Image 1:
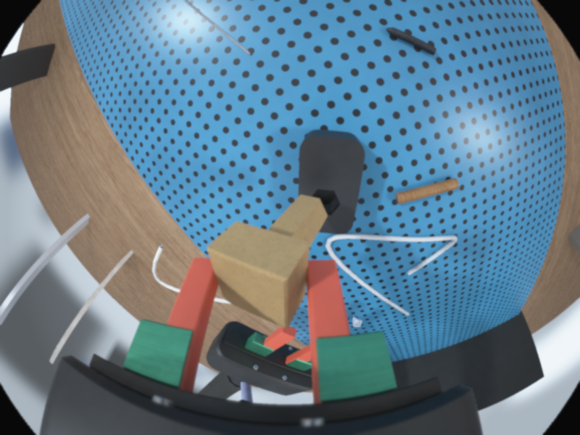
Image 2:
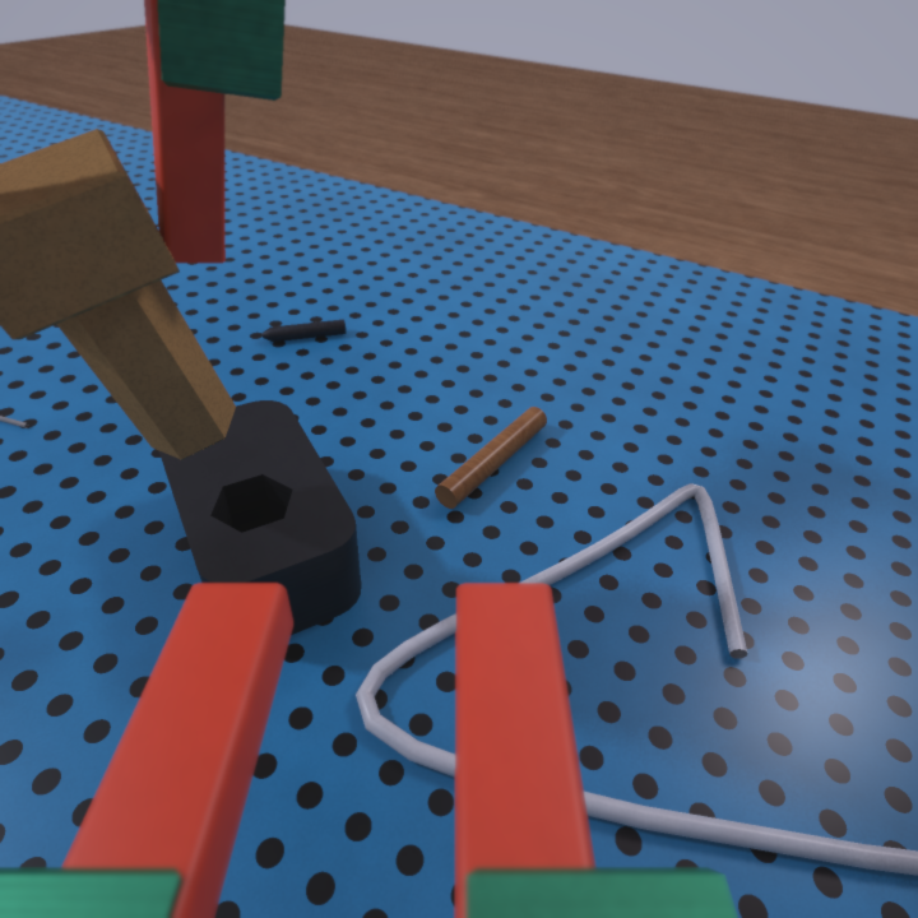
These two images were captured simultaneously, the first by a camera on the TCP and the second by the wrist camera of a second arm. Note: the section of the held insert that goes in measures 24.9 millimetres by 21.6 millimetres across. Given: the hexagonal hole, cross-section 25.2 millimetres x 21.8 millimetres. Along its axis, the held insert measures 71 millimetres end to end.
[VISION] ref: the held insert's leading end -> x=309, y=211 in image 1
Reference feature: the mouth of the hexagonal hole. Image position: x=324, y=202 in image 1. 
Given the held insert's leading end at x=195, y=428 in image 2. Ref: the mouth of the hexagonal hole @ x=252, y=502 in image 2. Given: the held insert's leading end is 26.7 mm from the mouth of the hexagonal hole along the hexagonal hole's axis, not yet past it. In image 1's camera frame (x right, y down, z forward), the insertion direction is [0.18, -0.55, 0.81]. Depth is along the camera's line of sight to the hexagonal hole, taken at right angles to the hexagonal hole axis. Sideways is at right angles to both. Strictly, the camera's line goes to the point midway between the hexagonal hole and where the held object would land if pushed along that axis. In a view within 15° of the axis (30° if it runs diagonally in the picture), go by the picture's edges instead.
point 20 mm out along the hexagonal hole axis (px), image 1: x=323, y=216
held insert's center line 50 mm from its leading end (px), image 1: x=272, y=260
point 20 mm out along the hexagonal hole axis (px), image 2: x=241, y=452
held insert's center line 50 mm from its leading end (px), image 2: x=89, y=271
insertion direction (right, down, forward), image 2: [-0.05, 0.75, 0.66]
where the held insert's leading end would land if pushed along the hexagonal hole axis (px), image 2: x=215, y=496
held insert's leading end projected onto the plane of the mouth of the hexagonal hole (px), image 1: x=312, y=192
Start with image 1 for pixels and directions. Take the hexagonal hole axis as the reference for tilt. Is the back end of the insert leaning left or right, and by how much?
Left, 14°
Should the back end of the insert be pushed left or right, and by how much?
Right, 14°
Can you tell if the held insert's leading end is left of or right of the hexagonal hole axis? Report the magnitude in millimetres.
left, 9.7 mm
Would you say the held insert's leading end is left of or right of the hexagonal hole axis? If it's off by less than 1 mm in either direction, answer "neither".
left
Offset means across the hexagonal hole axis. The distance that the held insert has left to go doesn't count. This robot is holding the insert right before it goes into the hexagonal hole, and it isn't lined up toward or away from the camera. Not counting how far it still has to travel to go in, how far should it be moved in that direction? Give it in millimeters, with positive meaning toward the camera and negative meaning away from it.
-7.0 mm
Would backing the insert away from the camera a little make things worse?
No
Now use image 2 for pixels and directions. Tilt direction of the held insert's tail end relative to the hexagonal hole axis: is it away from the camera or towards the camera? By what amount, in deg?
0°
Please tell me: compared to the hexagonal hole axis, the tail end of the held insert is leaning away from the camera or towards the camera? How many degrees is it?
0°
